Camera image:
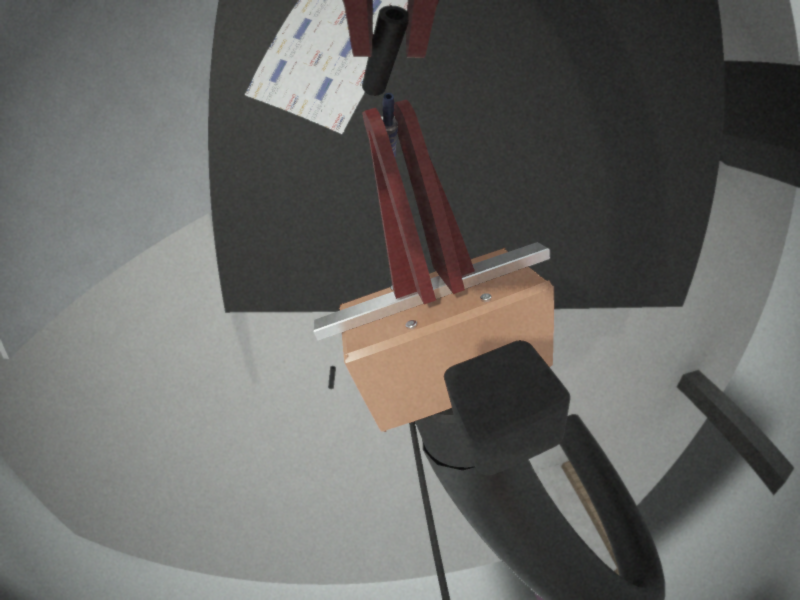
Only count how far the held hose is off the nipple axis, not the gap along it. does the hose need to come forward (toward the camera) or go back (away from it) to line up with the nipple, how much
forward, 3.8 mm
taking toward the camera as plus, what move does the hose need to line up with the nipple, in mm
+3.8 mm
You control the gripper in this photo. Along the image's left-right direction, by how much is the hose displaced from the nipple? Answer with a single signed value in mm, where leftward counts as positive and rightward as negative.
+5.0 mm
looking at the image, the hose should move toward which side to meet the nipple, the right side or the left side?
the right side
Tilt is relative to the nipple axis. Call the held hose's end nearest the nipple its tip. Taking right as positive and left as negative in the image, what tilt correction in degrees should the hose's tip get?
10°
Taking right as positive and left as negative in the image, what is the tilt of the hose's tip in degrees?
-10°
